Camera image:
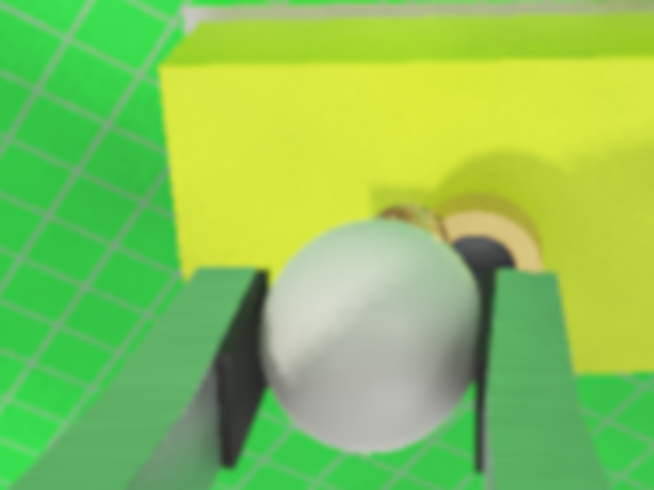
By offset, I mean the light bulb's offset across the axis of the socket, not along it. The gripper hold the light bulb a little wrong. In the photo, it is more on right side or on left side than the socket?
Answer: Left side
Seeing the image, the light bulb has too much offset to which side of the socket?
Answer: The left
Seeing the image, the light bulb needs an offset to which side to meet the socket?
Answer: The right
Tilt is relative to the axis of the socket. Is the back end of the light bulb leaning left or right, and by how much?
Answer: Left, 3°
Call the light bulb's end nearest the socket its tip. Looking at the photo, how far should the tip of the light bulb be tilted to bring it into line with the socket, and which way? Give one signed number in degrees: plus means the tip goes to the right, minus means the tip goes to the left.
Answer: -3°
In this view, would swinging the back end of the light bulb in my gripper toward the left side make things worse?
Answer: Yes
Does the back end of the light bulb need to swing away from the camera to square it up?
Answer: Yes
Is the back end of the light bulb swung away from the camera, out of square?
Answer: No
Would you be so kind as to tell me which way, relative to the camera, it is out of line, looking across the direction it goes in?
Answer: Toward the camera
